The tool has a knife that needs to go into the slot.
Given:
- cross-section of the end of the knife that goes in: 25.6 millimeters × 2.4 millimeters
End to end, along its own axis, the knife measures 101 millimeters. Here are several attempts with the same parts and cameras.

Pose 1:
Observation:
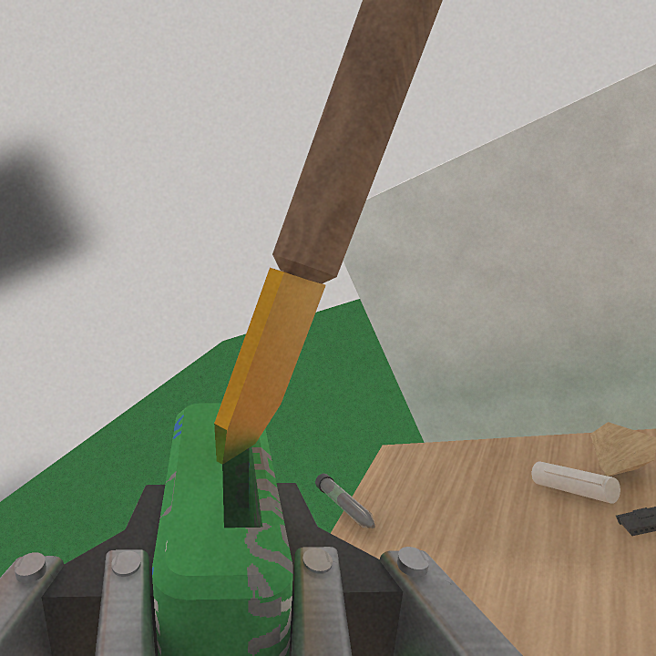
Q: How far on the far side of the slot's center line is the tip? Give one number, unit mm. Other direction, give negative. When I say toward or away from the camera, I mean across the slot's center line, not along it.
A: 2.1
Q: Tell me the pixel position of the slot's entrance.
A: (238, 469)
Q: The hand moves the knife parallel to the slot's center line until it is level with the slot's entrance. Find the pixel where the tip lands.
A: (237, 462)

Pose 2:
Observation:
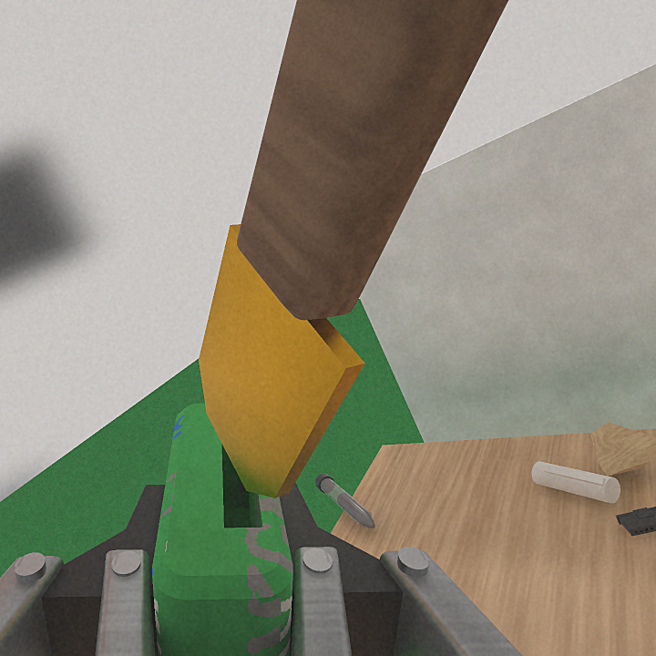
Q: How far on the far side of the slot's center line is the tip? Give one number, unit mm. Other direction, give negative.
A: -6.7
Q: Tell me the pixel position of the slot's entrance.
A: (238, 469)
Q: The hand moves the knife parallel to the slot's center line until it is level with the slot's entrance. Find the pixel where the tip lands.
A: (228, 493)

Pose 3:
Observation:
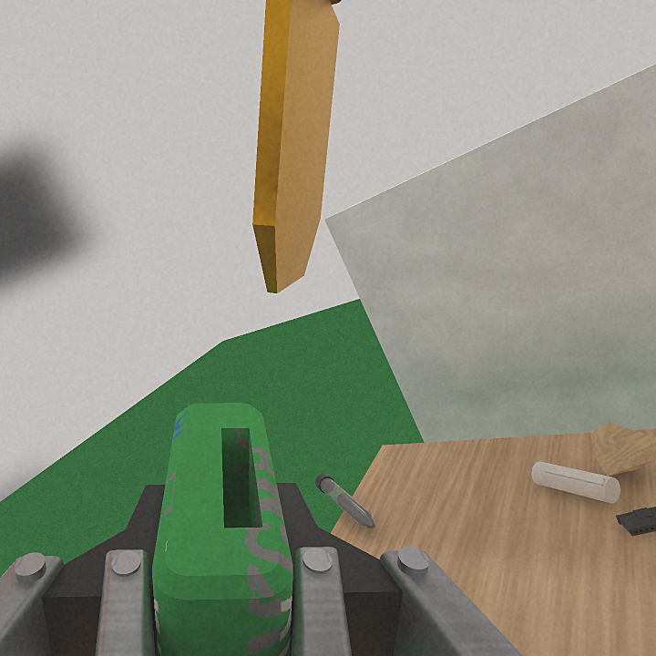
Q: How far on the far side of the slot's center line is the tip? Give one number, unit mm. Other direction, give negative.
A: -11.4
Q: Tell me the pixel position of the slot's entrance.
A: (238, 469)
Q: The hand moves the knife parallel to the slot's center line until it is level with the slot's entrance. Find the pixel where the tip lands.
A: (280, 515)

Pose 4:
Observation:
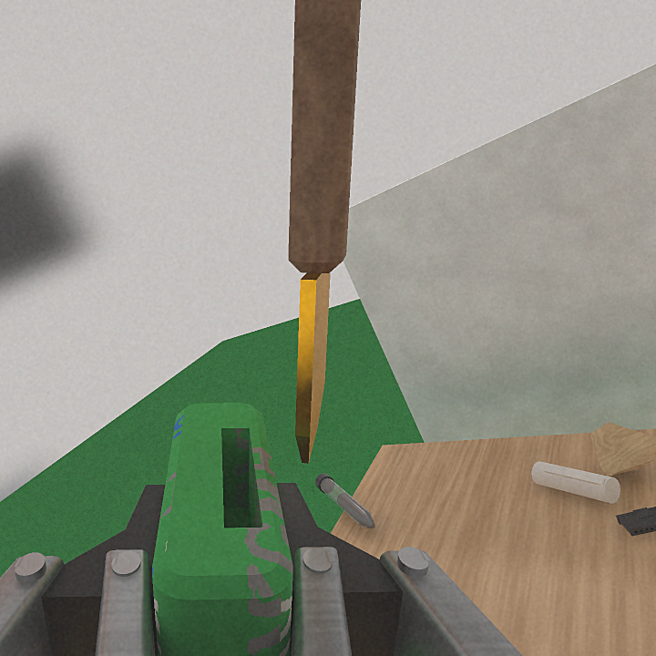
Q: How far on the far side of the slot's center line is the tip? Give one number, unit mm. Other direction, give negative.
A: 8.1
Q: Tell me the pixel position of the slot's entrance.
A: (238, 469)
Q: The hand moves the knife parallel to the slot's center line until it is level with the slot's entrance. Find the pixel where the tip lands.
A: (310, 449)

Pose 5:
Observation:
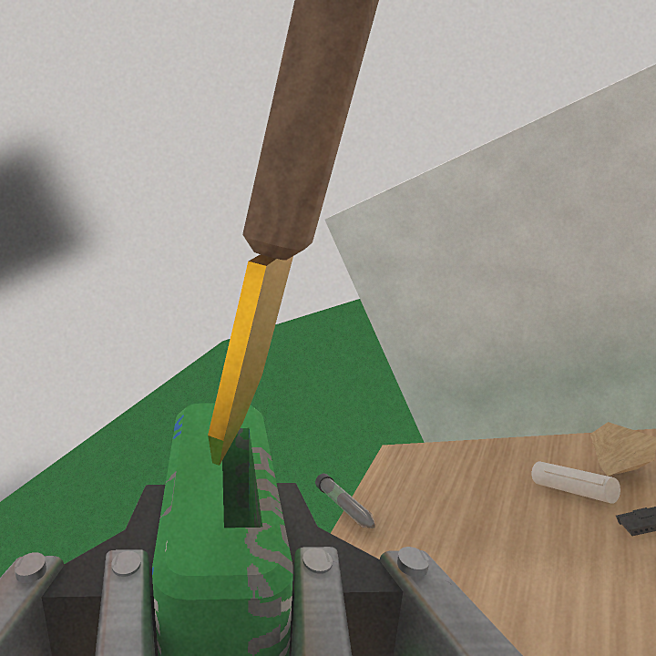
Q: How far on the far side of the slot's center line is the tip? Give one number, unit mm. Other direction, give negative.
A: -1.5
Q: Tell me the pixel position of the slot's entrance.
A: (238, 469)
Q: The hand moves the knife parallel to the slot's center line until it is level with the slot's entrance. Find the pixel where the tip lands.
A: (229, 474)

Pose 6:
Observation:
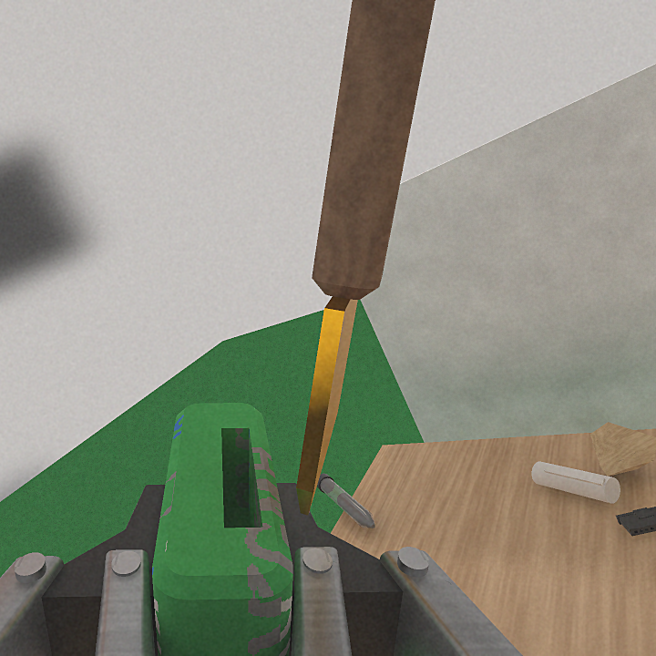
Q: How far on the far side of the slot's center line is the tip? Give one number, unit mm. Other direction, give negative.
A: -5.0
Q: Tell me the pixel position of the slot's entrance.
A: (238, 469)
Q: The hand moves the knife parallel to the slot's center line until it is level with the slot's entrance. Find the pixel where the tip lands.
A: (312, 492)

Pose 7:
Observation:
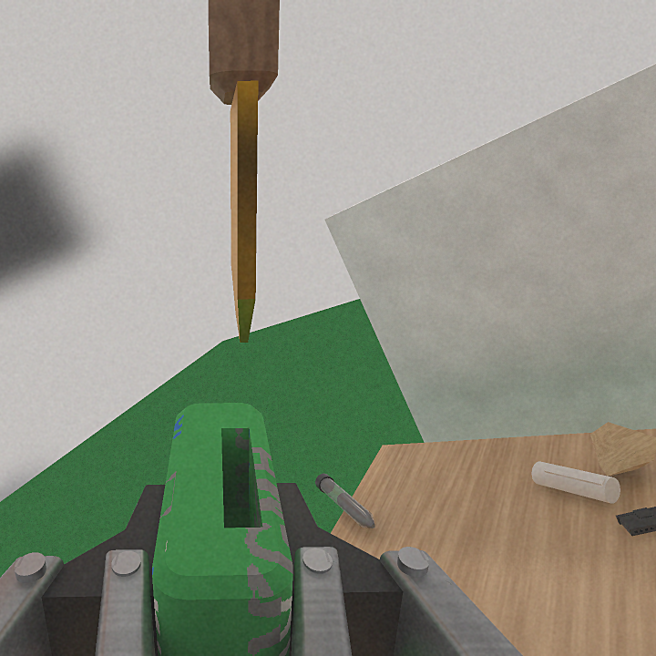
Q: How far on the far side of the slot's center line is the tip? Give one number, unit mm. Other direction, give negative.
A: 0.0
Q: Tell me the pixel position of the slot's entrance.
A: (238, 469)
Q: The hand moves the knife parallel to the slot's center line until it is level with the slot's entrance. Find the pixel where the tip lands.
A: (241, 469)

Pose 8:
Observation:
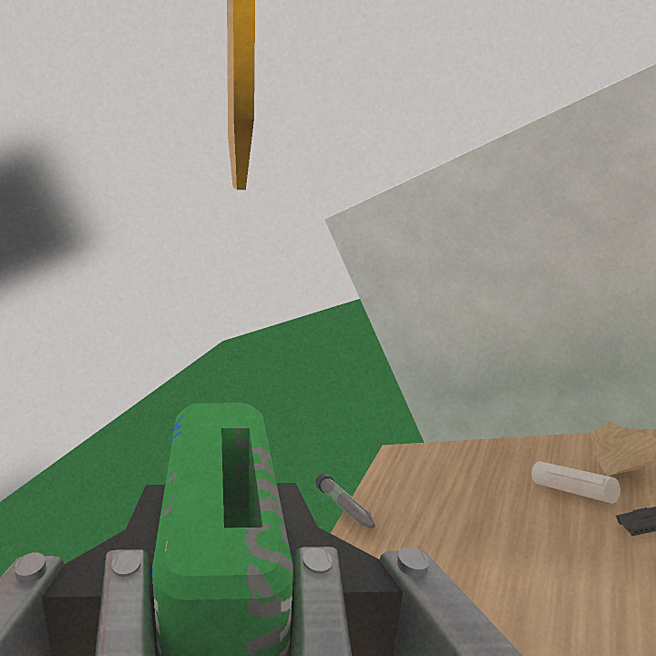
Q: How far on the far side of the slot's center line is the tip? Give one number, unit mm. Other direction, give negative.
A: 0.0
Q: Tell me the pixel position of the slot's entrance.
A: (238, 469)
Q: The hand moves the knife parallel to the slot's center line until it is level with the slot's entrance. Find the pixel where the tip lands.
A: (238, 469)
